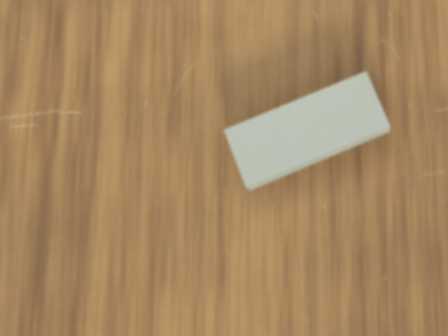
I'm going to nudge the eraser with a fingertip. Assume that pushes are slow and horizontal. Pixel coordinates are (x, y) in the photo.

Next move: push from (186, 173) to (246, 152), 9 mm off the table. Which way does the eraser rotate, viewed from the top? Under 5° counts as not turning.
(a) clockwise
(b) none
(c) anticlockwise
b
